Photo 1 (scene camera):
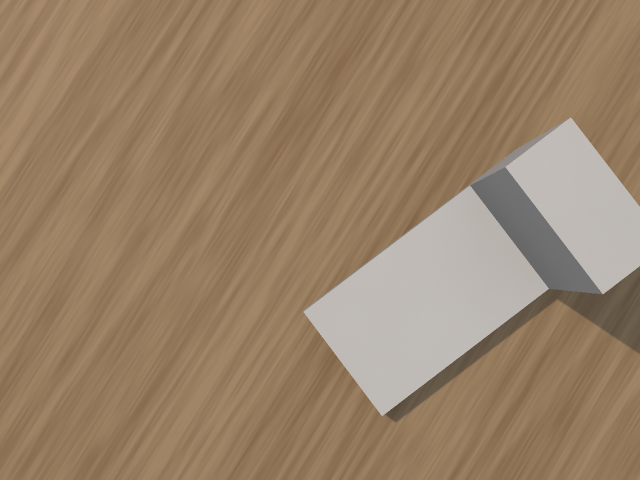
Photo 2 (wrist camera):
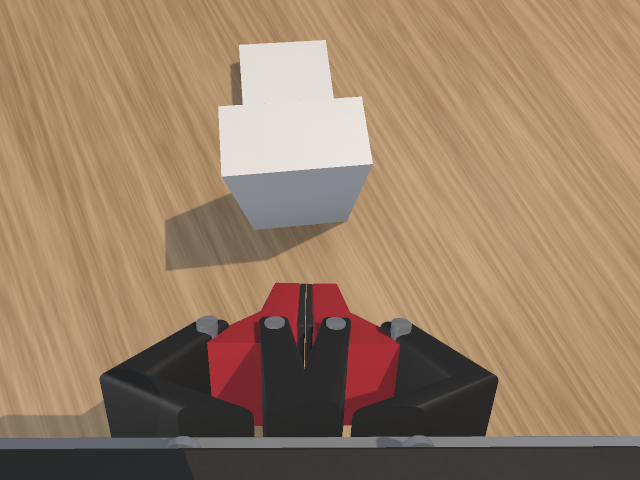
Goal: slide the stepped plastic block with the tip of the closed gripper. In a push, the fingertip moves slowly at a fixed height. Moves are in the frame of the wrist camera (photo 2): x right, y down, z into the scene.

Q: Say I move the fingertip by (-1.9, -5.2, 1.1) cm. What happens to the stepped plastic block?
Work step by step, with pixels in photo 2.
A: The push goes from (305, 315) to (253, 162).
In photo 2, it goes mostly up.
The center of mass is at (294, 149). Projected to the push's height, it's at (291, 116).
The push's line passes left of the center of mass.
Pushing up, left of the center of mass, turns it clockwise.
Answer: It slides, and turns clockwise by about 15° (seen from above).

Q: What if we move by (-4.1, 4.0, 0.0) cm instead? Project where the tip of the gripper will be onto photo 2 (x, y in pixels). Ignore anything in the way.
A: (179, 439)

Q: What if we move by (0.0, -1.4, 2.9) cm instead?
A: (308, 264)

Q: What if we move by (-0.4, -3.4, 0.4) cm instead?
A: (293, 211)

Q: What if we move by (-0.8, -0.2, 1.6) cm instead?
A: (285, 301)

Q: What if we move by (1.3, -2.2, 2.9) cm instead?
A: (341, 246)

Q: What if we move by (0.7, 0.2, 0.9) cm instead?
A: (327, 316)
